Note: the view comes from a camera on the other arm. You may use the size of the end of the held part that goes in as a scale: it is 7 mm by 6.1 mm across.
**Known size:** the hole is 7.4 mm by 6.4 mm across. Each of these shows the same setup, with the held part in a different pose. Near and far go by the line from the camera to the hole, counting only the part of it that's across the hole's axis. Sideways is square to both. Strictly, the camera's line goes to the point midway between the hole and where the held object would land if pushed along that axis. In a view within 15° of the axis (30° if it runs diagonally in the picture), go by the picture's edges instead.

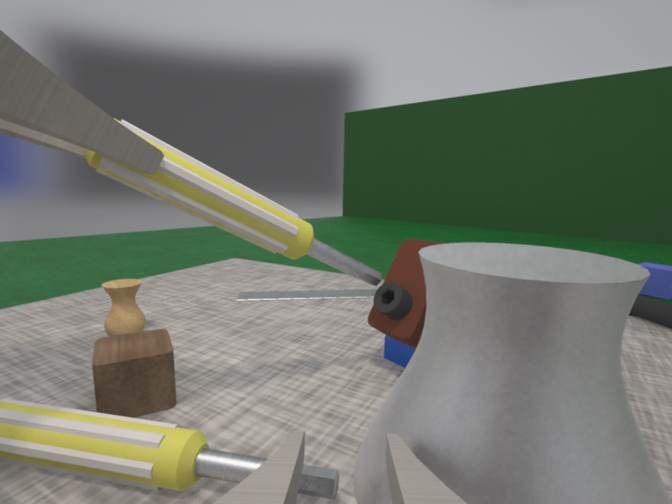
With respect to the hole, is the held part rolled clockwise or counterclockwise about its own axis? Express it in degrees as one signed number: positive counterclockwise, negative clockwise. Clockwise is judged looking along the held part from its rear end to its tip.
0
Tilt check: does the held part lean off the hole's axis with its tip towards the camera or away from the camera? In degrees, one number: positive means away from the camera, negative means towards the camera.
-7
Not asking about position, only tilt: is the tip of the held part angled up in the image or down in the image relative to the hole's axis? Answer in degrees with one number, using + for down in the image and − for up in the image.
-7
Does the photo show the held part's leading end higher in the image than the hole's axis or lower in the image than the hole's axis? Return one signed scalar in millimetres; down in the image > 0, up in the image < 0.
-3.6
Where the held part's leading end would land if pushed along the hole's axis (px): [381, 283]
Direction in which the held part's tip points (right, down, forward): [0.76, 0.39, 0.53]

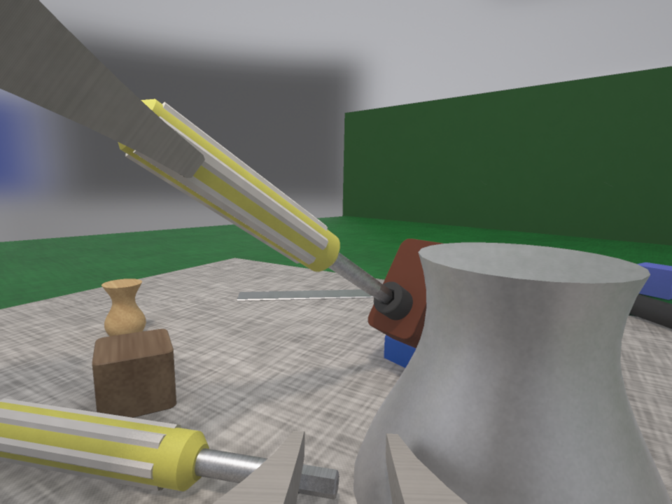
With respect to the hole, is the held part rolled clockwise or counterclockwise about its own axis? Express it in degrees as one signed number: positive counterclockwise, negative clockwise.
0
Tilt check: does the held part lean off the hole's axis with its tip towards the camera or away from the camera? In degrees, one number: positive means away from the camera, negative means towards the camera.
0
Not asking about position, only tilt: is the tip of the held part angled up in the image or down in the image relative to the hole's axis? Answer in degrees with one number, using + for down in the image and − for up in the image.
0
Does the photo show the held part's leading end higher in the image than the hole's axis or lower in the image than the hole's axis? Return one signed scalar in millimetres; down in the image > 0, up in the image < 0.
0.0
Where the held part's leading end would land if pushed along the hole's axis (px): [386, 296]
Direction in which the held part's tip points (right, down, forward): [0.64, 0.45, 0.63]

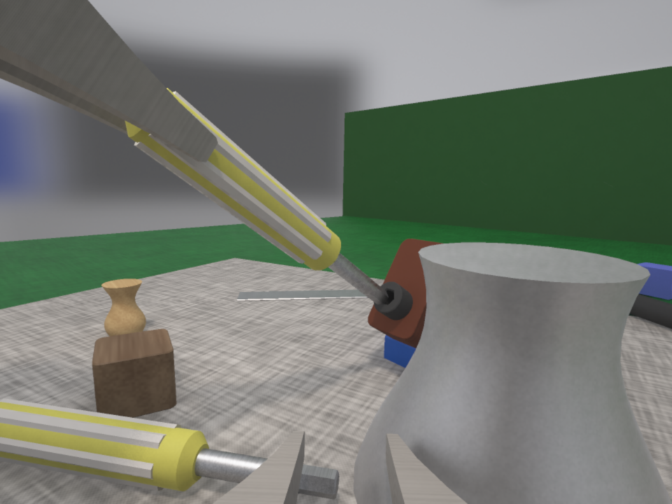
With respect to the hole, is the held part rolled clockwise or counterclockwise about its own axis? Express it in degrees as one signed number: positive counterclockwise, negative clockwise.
19
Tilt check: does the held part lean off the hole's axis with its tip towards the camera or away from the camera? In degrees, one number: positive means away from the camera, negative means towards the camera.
2
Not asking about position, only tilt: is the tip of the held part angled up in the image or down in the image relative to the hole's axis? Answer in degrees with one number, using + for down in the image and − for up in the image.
3
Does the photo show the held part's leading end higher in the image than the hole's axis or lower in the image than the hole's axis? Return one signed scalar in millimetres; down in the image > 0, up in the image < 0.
1.8
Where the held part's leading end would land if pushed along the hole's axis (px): [382, 298]
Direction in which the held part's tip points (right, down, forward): [0.59, 0.48, 0.65]

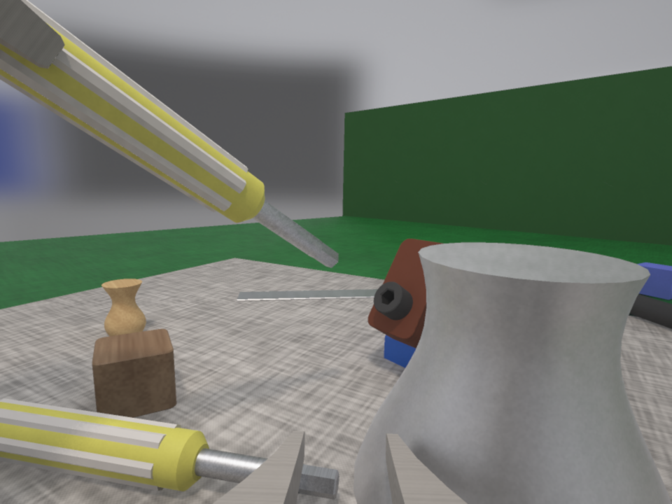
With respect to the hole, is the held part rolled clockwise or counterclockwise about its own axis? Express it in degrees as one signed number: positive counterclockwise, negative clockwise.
0
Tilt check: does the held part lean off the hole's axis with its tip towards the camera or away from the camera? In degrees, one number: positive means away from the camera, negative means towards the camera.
0
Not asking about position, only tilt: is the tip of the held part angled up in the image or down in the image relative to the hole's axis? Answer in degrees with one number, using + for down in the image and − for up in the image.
0
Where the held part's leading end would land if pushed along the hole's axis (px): [383, 295]
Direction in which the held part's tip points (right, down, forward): [0.64, 0.45, 0.63]

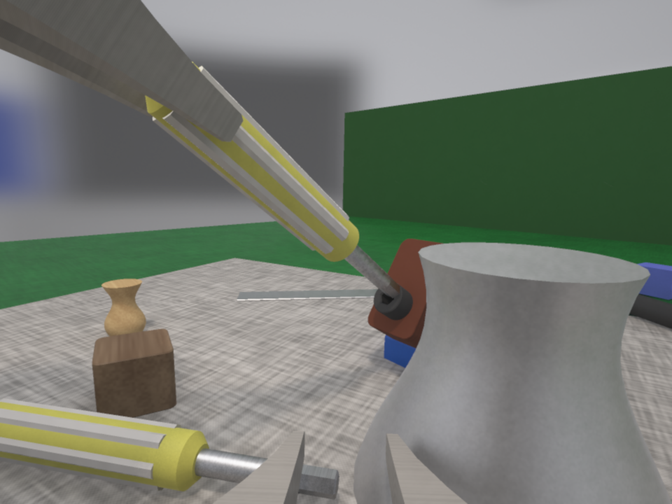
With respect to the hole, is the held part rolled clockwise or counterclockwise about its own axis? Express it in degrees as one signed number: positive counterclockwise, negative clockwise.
-7
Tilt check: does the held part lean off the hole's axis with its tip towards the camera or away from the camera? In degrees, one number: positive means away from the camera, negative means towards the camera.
4
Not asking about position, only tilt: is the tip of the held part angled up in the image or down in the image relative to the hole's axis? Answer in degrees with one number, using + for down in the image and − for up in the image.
4
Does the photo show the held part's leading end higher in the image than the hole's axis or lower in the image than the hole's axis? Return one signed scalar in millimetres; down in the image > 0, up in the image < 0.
-3.7
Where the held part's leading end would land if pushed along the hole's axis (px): [395, 292]
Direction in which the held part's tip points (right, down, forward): [0.56, 0.48, 0.68]

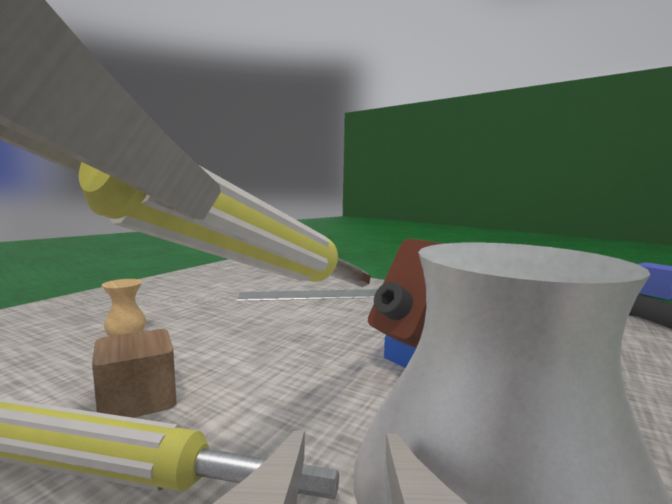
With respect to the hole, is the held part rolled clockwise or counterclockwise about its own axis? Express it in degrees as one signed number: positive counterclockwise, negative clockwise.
-19
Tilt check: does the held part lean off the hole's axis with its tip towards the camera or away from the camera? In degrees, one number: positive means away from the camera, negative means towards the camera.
22
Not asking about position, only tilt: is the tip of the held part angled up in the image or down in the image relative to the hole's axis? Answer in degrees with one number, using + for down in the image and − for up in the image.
-5
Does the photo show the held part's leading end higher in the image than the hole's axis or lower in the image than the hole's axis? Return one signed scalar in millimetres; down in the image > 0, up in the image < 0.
-0.5
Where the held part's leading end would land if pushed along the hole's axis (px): [380, 291]
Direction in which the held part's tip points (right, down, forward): [0.44, 0.22, 0.87]

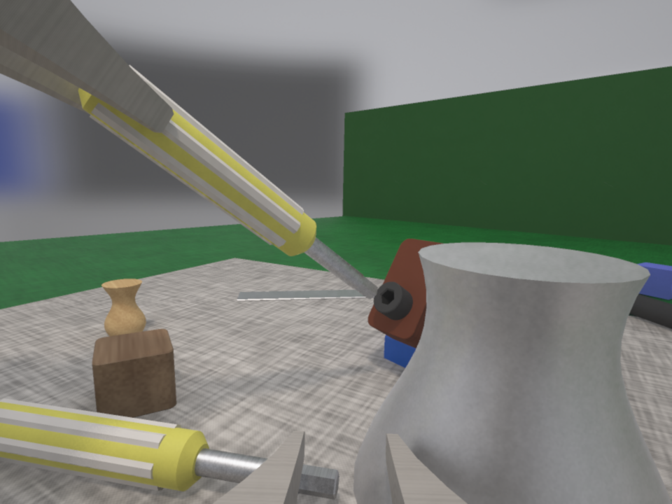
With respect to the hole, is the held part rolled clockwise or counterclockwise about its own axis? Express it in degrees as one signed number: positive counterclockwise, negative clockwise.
-9
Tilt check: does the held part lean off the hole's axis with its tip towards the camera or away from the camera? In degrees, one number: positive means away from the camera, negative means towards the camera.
-5
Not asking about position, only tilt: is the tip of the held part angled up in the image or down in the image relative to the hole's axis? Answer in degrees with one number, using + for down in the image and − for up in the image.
3
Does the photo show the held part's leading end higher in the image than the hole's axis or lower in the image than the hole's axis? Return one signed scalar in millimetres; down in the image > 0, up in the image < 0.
2.1
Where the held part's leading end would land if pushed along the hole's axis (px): [386, 302]
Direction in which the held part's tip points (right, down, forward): [0.66, 0.52, 0.55]

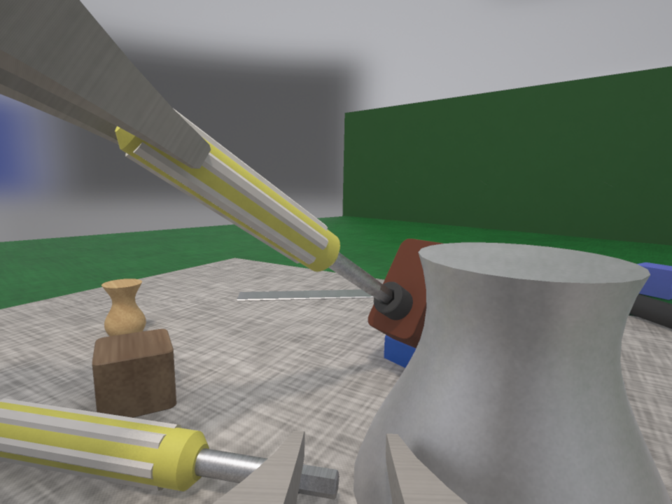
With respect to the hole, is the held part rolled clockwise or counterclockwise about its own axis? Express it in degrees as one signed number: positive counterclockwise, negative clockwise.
0
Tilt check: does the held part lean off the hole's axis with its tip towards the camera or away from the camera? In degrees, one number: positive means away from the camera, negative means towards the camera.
0
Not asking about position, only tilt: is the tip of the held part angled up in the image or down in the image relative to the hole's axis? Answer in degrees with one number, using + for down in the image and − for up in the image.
0
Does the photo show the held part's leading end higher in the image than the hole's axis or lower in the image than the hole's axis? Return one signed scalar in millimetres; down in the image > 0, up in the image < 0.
0.0
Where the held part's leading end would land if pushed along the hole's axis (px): [387, 296]
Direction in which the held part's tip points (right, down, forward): [0.64, 0.45, 0.63]
